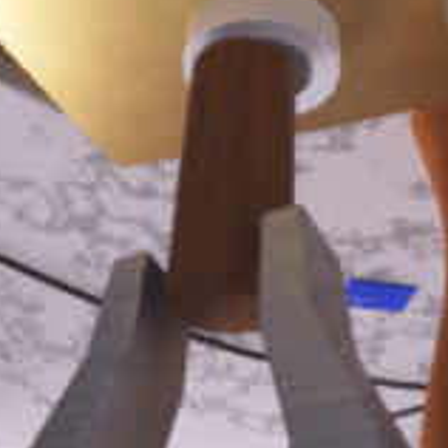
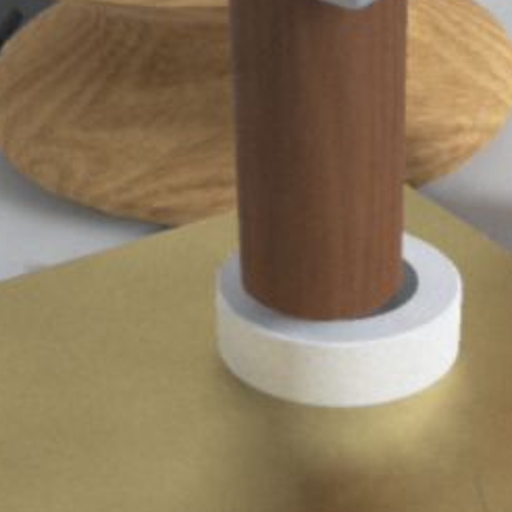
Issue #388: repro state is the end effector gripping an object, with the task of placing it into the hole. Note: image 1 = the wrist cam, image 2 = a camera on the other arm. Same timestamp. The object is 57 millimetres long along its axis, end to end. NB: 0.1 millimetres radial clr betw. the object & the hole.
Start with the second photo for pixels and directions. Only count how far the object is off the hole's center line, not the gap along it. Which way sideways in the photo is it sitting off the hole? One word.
left
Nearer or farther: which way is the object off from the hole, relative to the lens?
Nearer
